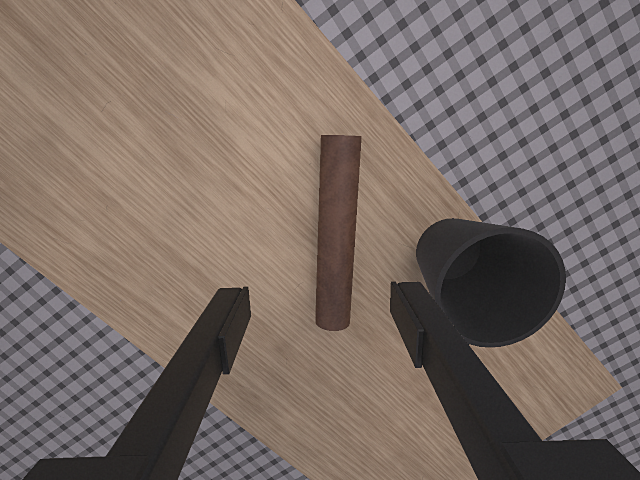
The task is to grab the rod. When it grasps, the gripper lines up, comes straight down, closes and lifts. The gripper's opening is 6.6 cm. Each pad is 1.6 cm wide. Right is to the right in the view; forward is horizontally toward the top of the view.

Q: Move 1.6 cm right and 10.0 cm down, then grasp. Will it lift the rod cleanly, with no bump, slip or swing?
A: No

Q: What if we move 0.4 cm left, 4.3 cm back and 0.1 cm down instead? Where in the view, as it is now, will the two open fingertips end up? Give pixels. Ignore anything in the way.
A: (246, 377) and (376, 373)

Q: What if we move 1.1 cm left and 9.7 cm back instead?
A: (241, 460) and (360, 456)

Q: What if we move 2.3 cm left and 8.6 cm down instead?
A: (241, 246) and (332, 243)

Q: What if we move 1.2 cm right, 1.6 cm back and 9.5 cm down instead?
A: (291, 263) and (377, 260)
